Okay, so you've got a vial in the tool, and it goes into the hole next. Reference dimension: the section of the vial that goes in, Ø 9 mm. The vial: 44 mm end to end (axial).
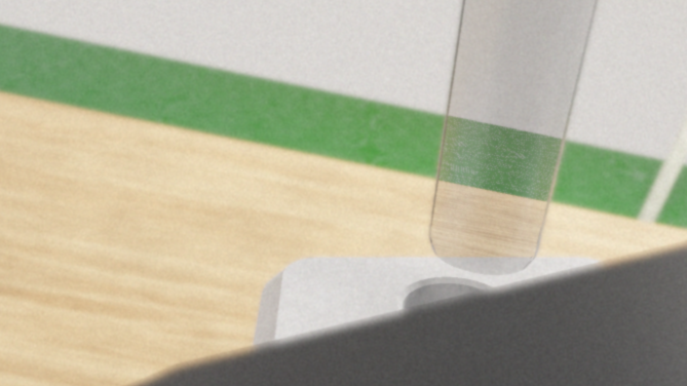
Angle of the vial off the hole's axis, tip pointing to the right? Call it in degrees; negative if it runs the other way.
-3
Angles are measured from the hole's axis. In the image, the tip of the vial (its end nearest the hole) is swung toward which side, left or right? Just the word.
left
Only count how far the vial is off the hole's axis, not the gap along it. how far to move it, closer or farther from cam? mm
farther, 1.8 mm
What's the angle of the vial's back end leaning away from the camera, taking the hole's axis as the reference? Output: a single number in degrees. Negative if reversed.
2
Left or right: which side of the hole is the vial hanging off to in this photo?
right
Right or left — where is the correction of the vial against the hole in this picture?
Left
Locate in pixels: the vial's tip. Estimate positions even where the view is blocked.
[480, 251]
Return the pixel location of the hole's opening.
[455, 305]
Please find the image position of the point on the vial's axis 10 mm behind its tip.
[503, 133]
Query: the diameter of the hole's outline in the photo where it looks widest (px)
108
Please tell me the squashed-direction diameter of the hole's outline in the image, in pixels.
55
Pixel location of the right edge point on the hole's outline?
[509, 312]
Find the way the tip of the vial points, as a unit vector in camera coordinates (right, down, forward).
[-0.06, 0.88, 0.48]
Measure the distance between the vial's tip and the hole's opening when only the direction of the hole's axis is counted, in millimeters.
6.6
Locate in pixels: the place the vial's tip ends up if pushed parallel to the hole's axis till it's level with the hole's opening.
[471, 318]
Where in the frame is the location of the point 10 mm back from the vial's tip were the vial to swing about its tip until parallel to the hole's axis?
[495, 133]
